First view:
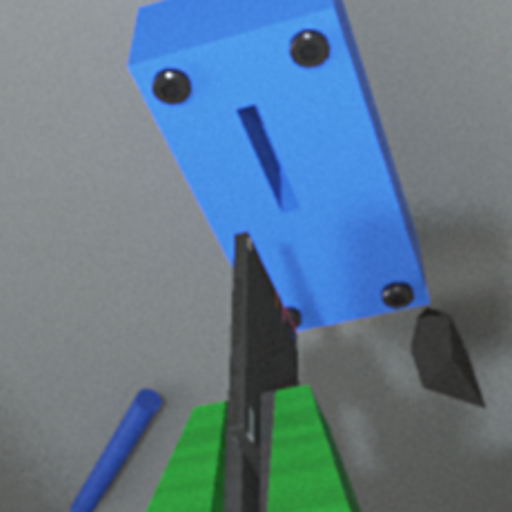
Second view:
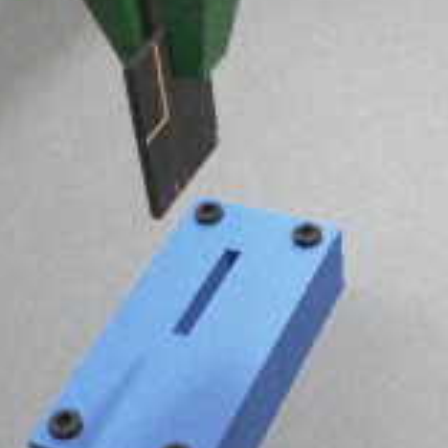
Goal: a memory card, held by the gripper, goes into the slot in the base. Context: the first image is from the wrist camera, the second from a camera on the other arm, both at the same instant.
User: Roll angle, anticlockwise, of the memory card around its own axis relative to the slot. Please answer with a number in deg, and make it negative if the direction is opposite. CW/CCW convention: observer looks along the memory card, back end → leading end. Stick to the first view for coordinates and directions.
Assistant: 0

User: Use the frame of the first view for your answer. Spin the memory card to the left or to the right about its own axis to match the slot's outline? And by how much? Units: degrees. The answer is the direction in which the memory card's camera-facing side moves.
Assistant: 0 degrees

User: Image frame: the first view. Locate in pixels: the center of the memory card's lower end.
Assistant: (267, 284)

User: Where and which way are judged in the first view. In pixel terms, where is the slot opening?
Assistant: (269, 161)

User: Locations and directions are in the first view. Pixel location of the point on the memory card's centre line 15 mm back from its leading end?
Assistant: (267, 366)

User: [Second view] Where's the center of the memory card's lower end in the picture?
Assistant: (186, 179)

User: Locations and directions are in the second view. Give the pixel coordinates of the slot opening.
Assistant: (207, 290)

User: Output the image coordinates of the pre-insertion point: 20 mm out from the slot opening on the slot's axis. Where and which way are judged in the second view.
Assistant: (194, 215)

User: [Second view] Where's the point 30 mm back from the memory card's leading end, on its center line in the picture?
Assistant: (164, 40)

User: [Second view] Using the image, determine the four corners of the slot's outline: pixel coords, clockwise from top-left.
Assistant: (226, 248), (241, 251), (187, 336), (171, 332)

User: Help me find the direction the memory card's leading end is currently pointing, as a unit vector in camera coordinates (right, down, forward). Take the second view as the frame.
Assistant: [0.00, 0.69, 0.72]

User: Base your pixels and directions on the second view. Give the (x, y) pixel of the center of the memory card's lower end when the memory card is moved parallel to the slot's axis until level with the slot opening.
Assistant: (205, 289)

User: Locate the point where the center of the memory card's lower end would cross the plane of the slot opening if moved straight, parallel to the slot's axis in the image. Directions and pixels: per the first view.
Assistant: (266, 161)
